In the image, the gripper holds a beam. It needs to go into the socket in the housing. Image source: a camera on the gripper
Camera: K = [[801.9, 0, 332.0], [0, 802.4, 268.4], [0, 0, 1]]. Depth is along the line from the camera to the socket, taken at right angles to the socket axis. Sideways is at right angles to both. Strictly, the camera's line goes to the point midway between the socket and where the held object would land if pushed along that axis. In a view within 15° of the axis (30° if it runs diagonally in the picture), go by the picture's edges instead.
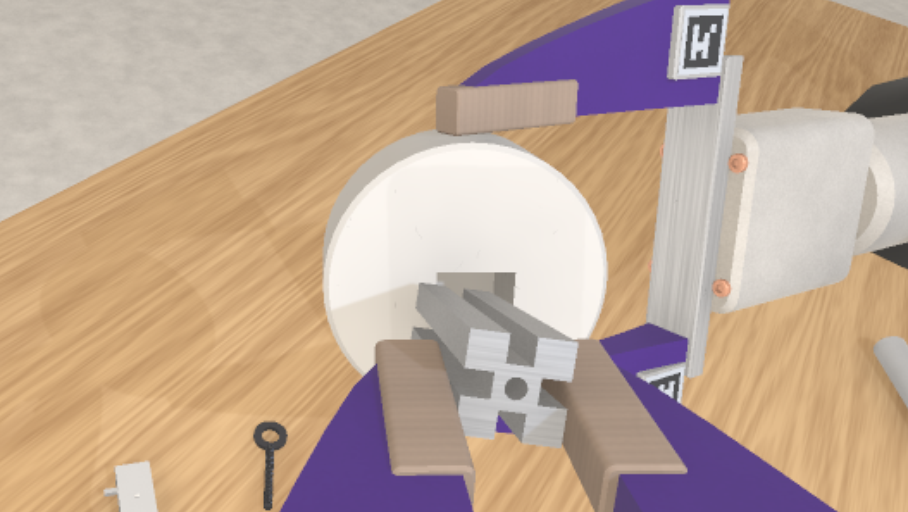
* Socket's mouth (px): (474, 309)
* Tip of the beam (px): (449, 322)
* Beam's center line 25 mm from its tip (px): (471, 343)
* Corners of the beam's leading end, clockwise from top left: (419, 282), (489, 291), (479, 361), (409, 352)
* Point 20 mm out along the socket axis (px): (493, 345)
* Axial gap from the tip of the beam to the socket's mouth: 4.1 mm
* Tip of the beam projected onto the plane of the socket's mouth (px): (446, 315)
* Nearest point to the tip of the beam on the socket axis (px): (477, 316)
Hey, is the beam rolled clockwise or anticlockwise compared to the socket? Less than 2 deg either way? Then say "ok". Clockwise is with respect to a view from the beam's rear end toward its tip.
Clockwise
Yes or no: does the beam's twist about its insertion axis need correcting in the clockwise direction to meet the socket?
No
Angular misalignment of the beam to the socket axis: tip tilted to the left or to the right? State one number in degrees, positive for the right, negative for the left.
-5
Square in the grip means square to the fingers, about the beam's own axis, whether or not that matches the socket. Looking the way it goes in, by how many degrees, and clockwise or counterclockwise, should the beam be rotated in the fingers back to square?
It should be rotated 8° counterclockwise back to square.
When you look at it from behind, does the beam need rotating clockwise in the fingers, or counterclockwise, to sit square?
counterclockwise
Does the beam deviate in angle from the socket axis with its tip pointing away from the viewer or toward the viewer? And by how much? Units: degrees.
11 deg away
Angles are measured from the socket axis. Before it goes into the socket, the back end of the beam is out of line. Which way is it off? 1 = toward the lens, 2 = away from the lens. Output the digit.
1
